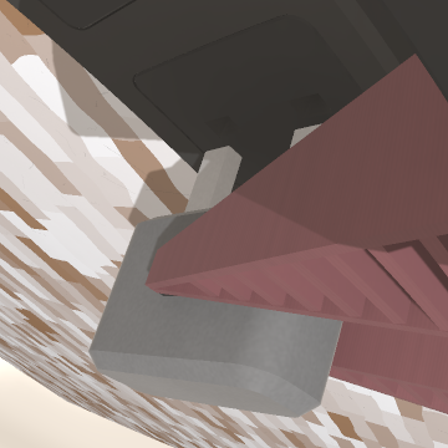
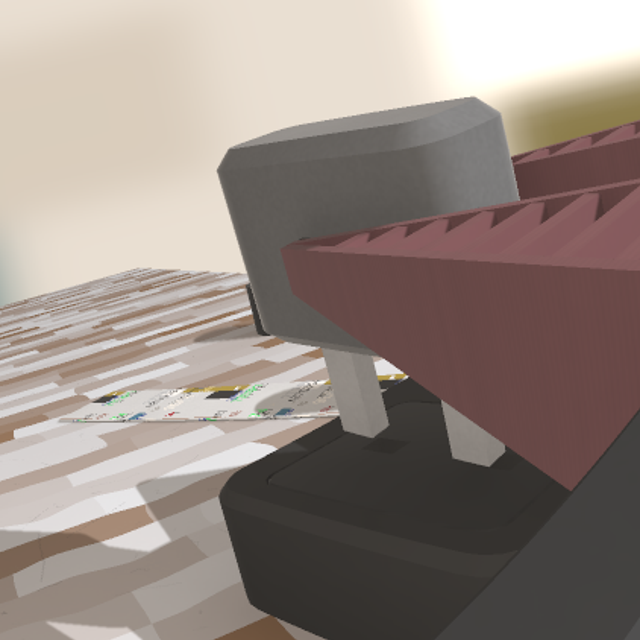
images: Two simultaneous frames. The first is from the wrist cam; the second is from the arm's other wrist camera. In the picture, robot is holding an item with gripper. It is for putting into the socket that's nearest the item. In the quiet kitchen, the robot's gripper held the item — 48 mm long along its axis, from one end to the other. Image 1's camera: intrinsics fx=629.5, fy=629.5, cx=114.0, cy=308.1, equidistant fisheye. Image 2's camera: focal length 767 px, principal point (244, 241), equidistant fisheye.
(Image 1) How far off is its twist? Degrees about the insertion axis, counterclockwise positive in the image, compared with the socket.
-2
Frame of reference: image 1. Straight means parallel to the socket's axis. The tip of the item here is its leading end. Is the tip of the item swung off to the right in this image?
No.
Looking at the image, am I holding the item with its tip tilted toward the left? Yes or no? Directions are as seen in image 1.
Yes
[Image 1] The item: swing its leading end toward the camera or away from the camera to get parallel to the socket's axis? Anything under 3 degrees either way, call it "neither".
neither
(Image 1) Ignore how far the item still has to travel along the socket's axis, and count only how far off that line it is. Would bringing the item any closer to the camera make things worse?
No
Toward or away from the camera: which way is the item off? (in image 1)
Away from the camera
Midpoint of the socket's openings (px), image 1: (263, 117)
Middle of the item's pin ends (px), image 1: (267, 142)
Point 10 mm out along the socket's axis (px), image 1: (243, 158)
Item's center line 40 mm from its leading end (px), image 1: (204, 346)
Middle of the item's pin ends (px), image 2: (419, 443)
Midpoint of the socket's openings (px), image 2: (438, 453)
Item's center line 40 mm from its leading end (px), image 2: (356, 181)
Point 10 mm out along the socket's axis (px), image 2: (427, 392)
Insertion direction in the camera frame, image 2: [0.24, 0.97, 0.08]
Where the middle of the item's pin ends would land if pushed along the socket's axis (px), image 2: (423, 462)
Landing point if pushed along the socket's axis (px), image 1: (273, 129)
